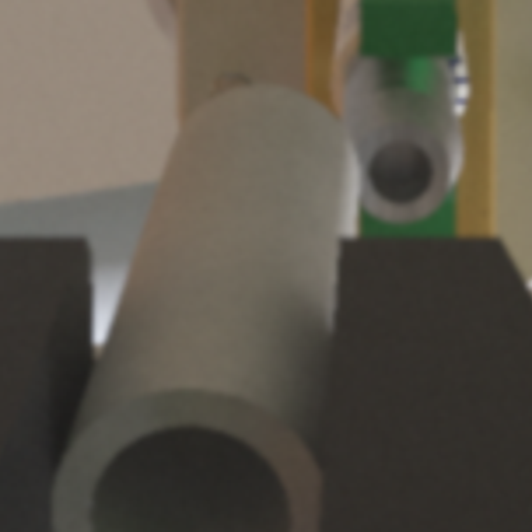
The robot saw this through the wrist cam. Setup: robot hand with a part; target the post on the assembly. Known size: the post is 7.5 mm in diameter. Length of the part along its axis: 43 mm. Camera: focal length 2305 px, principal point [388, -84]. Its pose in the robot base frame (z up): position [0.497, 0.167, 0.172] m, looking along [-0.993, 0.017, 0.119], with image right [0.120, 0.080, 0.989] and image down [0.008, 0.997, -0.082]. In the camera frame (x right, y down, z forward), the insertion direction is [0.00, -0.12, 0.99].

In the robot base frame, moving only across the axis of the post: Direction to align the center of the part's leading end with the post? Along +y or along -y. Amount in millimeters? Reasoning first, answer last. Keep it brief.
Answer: Move right ≈ 7.8 mm, along [0.12, 0.08, 0.99]
Move toward the bottom of the picture ≈ -0.1 mm, along [-0.11, 0.99, -0.07]
y: 7.8 × 0.08 + -0.1 × 0.99 = 0.5 mm
Answer: +y, 0.5 mm
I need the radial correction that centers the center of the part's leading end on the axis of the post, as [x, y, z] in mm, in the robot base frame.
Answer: [1.0, 0.6, 7.7]
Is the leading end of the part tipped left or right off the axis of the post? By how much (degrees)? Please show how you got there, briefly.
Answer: Leading end at [263, 175]
30 mm back along its center line: [218, 388]
If it were straight, that would be at [225, 334]
The difference has a component of 8.0 px left
At about 22.73 px/mm, that's 8.0 / 22.73 = 0.4 mm
Its back end leans asin(0.4 / 30) = 1° that way, so its leading end points right
Answer: Right, 1°
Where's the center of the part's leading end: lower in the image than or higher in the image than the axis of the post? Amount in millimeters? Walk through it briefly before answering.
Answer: Leading end at [263, 175], post at [400, 172]
Gap along the axis ≈ 0.5 mm
Pushed straight on, it lands at [263, 173]
Its miss has a component of 0.9 px toward the bottom of the picture
Scale that way ≈ 17.16 px/mm
Offset = 0.9 / 17.16 = 0.1 mm
Answer: Lower, 0.1 mm
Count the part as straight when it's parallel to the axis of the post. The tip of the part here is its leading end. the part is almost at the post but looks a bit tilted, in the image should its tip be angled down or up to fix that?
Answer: its tip should be angled down.
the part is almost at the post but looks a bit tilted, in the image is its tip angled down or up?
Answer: its tip is angled up.
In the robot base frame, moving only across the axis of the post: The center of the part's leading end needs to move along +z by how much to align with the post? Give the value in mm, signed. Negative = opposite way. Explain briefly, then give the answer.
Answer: Move right ≈ 7.8 mm, along [0.12, 0.08, 0.99]
Move toward the bottom of the picture ≈ -0.1 mm, along [-0.11, 0.99, -0.07]
z: 7.8 × 0.99 + -0.1 × -0.07 = 7.7 mm
Answer: 7.7
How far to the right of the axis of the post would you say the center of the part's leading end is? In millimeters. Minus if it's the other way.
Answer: -7.8
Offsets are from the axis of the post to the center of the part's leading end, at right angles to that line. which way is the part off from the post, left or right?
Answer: left
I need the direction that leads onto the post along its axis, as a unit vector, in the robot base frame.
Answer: [-0.99, -0.10, 0.13]
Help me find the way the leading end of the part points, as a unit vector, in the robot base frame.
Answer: [-0.97, -0.18, 0.15]
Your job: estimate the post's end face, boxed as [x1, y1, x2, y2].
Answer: [350, 122, 451, 221]
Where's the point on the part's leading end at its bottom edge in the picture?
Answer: [264, 266]
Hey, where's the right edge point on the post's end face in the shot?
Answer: [451, 172]
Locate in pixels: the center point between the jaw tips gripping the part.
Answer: [217, 370]
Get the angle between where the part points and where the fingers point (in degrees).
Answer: 1°
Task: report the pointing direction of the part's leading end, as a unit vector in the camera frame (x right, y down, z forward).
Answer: [0.01, -0.20, 0.98]
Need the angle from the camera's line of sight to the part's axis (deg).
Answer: 19°
